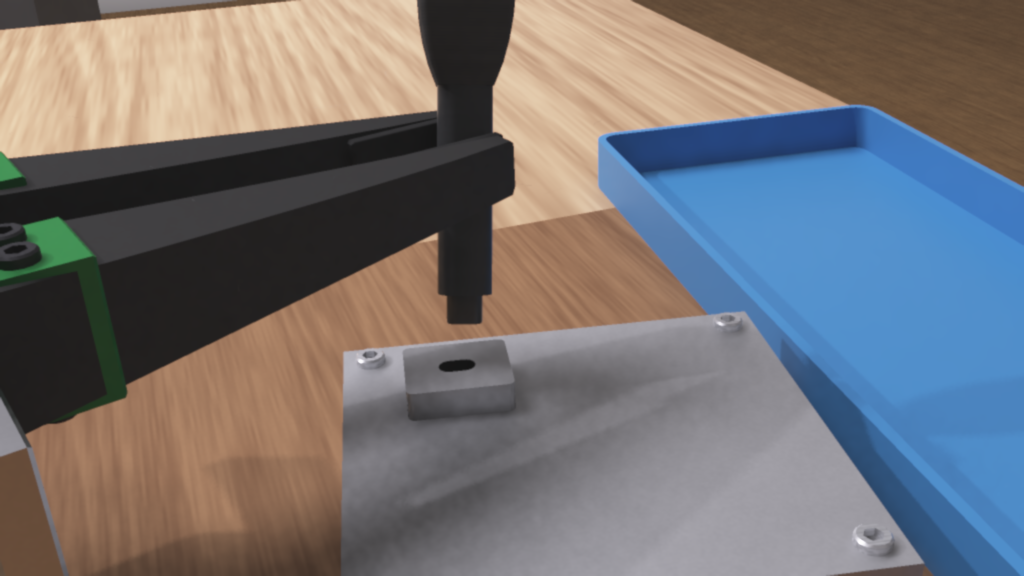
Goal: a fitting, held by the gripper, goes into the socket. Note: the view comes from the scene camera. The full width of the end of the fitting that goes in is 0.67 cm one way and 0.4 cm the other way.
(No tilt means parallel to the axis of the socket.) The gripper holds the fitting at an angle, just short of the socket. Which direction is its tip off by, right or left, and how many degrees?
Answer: Left, 4 degrees
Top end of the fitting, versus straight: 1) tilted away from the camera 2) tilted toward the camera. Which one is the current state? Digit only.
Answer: 1
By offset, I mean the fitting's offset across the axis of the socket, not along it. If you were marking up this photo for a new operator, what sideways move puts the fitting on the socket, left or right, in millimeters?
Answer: Left, 2 mm
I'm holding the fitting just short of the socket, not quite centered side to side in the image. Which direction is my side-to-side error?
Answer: Rightward.
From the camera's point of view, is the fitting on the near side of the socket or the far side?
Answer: The far side.
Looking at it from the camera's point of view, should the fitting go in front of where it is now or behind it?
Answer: front
